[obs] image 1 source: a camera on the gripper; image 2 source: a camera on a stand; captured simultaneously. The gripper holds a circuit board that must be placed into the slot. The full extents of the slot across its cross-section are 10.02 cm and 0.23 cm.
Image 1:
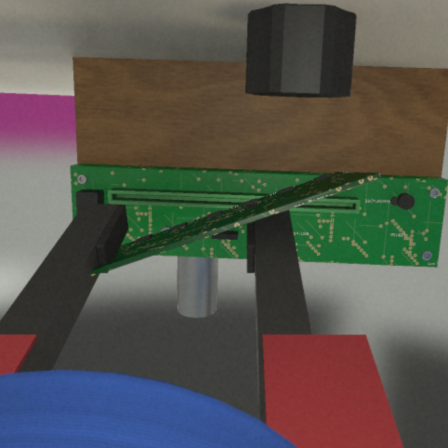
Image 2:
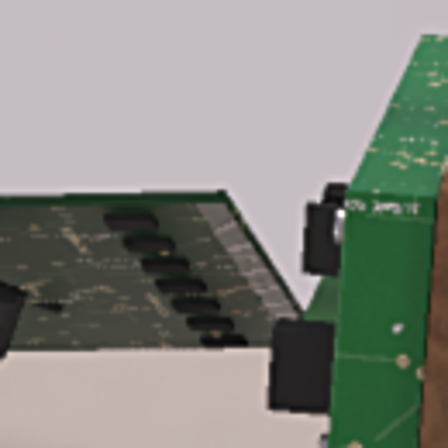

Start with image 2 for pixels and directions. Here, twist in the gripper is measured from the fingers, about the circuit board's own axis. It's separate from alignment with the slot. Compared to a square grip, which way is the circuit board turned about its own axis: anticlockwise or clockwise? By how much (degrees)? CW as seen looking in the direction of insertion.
Anticlockwise, 19 degrees
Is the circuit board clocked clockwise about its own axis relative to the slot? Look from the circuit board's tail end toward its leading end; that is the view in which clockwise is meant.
No
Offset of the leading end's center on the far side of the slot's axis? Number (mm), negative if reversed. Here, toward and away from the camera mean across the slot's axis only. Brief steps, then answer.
Leading end at (278, 275), slot at (317, 301)
Gap along the axis ≈ 5.2 mm
Pushed straight in, it lands at (316, 278)
Its miss has a component of 2.9 px nearer to the camera
Scale that way ≈ 0.49 px/mm
Offset = 2.9 / 0.49 = 5.9 mm
Final answer: -5.9
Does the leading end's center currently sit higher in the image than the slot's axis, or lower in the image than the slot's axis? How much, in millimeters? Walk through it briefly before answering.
Leading end at (278, 275), slot at (317, 301)
Gap along the axis ≈ 5.2 mm
Pushed straight in, it lands at (316, 278)
Its miss has a component of 23.3 px toward the top of the picture
Scale that way ≈ 7.45 px/mm
Offset = 23.3 / 7.45 = 3.1 mm
Final answer: Higher, 3.1 mm
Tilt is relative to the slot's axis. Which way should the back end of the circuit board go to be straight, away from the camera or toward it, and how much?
Toward the camera, 3 degrees.
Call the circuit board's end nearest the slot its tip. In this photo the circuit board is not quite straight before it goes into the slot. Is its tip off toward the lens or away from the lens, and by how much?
Toward the lens, 3°
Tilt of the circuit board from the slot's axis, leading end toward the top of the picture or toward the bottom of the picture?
Up
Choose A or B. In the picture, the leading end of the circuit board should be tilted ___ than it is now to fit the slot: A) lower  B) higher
A
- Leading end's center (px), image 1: (218, 213)
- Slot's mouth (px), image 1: (232, 201)
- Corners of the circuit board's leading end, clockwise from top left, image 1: (108, 249), (329, 173), (331, 177), (109, 253)
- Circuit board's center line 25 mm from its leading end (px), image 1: (214, 220)
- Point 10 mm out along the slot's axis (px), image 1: (231, 206)
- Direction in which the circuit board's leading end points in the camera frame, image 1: [0.00, -0.10, 0.99]
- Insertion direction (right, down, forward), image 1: [0.04, -0.21, 0.98]
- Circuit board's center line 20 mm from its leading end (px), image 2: (130, 277)
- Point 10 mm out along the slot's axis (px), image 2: (244, 295)
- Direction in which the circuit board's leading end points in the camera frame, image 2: [0.98, -0.03, -0.17]
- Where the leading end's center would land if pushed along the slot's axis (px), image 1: (219, 211)
